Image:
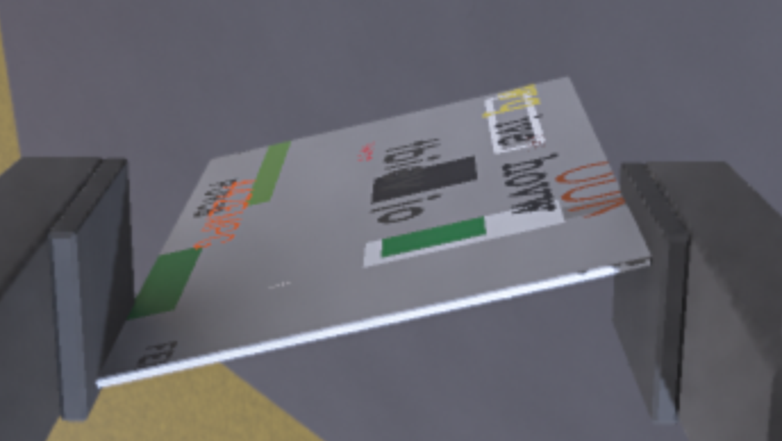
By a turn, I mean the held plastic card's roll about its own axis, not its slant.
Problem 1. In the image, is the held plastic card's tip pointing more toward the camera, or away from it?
Away

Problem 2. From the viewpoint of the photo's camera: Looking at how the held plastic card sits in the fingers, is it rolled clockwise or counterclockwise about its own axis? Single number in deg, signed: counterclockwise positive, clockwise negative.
14

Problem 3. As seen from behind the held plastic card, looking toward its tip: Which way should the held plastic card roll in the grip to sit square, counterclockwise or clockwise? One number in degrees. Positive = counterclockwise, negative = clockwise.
-14

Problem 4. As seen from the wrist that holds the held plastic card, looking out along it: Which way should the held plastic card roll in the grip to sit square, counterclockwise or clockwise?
Clockwise
